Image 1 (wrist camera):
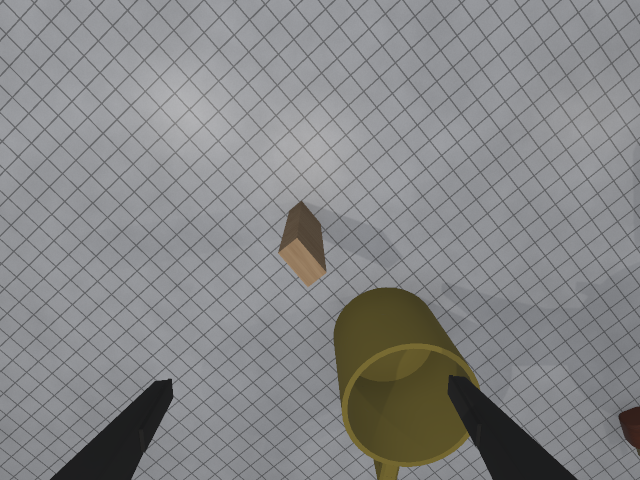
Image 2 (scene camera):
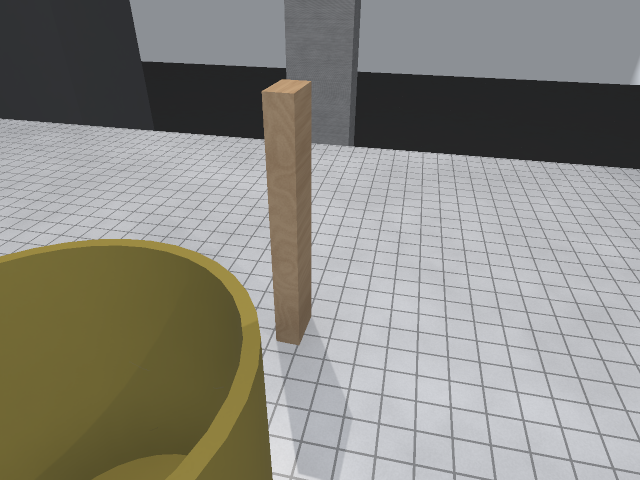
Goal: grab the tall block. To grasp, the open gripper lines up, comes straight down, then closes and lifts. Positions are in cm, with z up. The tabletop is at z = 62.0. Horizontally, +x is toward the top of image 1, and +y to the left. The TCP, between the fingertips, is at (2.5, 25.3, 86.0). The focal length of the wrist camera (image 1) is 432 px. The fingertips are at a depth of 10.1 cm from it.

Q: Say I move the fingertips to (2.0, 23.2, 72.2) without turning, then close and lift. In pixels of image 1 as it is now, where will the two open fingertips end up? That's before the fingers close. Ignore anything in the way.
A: (289, 249) and (406, 249)

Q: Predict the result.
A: A finger hits the tall block on the way in.

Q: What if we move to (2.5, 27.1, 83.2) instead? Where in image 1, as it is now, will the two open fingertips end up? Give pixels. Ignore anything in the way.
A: (139, 335) and (358, 332)
